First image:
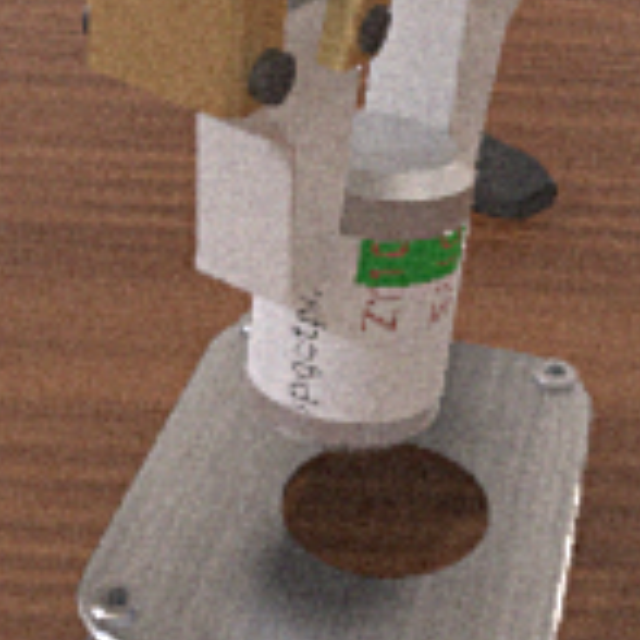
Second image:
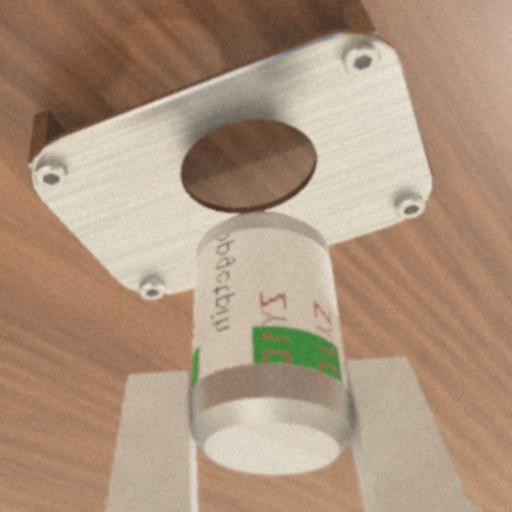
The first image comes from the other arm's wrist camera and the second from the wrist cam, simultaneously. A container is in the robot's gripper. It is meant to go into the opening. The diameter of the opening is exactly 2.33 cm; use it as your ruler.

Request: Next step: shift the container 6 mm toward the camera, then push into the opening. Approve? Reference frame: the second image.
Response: No. Swing the container's tail end 8° right, pivoting on its leading end. Then make that move, and push it straight in.
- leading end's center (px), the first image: [340, 409]
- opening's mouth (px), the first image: [385, 505]
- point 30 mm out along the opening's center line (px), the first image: [404, 276]
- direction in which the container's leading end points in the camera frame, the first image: [-0.14, 0.91, 0.40]
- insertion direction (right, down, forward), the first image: [-0.08, 0.86, 0.51]
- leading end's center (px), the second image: [261, 244]
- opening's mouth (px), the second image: [248, 169]
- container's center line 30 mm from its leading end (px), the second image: [270, 438]
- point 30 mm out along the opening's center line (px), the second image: [283, 334]
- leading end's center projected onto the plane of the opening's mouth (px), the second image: [251, 194]
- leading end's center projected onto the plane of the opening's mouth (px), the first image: [335, 485]
